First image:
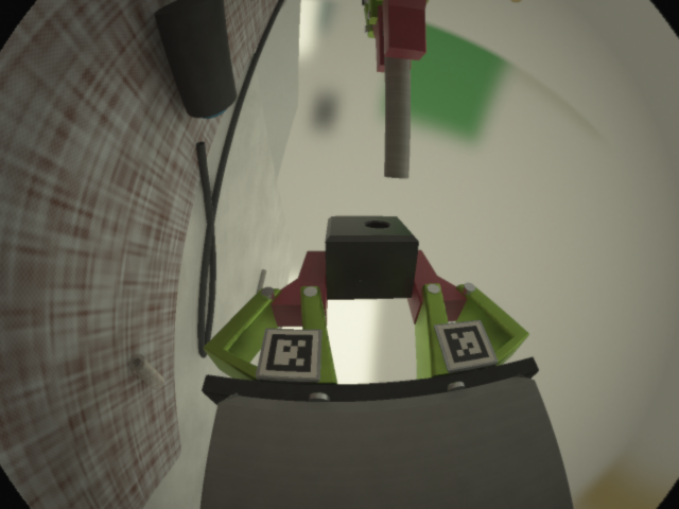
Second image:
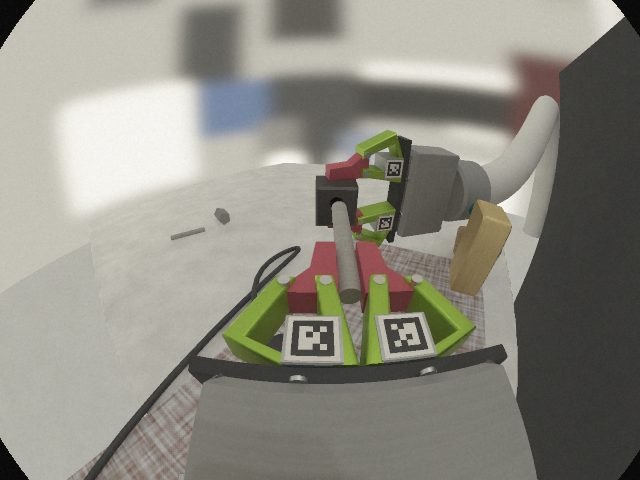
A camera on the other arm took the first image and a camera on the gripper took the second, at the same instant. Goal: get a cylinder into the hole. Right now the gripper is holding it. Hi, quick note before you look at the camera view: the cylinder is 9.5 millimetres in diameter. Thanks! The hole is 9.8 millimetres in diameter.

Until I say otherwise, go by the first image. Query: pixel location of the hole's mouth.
[377, 224]
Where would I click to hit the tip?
[396, 177]
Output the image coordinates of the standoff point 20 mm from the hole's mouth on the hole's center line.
[379, 173]
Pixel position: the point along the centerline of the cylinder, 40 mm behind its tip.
[397, 76]
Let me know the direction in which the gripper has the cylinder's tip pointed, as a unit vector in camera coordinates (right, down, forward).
[0.00, 0.92, 0.40]
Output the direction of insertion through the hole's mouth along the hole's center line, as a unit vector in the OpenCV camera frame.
[0.00, 0.92, 0.40]
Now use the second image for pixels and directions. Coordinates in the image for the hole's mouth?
[336, 204]
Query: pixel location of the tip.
[339, 208]
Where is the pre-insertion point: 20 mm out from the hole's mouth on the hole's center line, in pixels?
[338, 217]
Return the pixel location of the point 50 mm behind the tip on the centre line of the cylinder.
[345, 258]
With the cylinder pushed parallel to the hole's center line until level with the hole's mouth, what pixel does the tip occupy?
[337, 195]
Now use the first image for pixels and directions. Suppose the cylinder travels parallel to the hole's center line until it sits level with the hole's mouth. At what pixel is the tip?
[393, 224]
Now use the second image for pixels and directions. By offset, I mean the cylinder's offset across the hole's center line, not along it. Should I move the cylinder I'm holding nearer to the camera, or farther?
I should move it farther.
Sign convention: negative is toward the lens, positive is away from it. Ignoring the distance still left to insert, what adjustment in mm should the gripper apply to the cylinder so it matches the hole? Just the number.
6.6
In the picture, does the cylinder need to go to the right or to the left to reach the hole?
It needs to go to the left.
